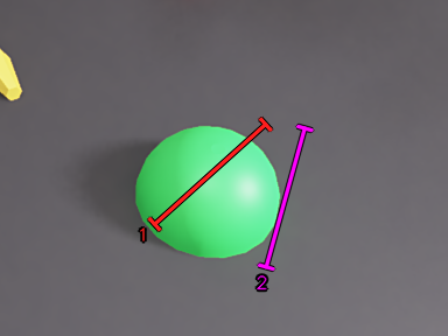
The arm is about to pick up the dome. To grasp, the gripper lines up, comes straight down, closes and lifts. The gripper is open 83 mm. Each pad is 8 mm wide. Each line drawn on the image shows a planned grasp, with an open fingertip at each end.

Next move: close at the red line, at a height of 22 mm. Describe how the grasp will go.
It slips out of the fingers as they lift.
